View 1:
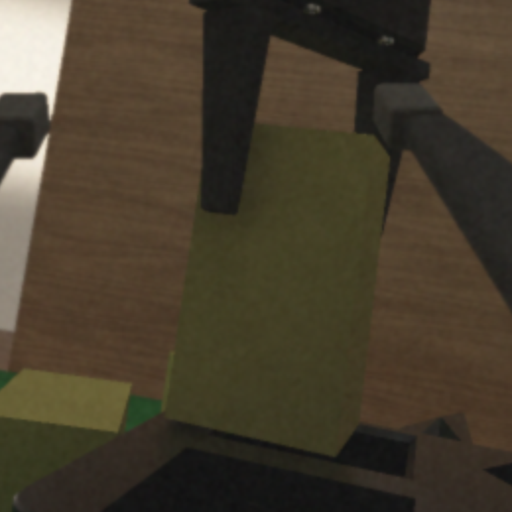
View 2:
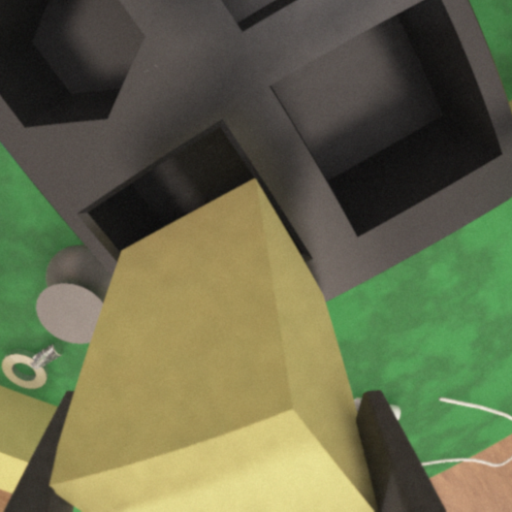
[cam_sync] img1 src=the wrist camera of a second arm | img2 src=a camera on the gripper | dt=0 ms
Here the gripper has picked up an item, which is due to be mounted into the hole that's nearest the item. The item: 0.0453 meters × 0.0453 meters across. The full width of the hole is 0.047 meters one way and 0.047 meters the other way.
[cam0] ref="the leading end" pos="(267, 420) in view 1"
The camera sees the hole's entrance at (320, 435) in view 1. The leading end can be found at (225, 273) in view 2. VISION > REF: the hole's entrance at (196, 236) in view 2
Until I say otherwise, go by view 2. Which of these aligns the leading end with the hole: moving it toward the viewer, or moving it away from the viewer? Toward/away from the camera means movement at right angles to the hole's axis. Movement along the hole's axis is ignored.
Toward
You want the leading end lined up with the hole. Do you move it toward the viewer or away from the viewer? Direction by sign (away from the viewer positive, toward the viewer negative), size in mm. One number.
-11.9
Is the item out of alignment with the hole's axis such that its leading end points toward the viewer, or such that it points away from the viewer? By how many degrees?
0°
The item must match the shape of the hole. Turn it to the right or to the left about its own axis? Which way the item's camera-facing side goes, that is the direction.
Left
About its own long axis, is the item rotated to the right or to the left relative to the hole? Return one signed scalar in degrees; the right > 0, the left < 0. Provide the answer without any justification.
2
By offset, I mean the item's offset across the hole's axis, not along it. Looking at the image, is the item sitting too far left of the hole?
No
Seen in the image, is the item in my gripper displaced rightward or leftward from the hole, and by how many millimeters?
Rightward, 9.0 mm
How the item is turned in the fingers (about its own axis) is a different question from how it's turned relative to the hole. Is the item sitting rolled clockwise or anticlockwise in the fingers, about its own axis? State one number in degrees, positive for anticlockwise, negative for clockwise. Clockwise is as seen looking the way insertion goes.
31
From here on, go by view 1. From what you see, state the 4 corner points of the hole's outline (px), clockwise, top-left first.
(217, 435), (255, 404), (410, 435), (404, 475)
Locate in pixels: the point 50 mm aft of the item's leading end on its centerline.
(291, 241)
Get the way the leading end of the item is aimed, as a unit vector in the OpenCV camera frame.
[-0.14, 0.98, -0.14]
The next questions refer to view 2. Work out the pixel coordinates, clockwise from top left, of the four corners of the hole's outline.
(85, 215), (220, 128), (304, 257), (177, 323)
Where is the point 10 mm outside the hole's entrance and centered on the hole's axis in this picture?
(194, 254)
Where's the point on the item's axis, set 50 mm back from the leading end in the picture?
(226, 397)
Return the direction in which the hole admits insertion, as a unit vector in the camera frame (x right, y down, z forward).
[0.00, -0.47, 0.88]
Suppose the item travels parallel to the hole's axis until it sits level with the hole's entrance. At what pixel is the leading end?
(225, 271)
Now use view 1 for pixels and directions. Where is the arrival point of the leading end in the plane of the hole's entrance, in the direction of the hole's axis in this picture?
(267, 424)
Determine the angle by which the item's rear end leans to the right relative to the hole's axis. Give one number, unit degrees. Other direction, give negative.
0
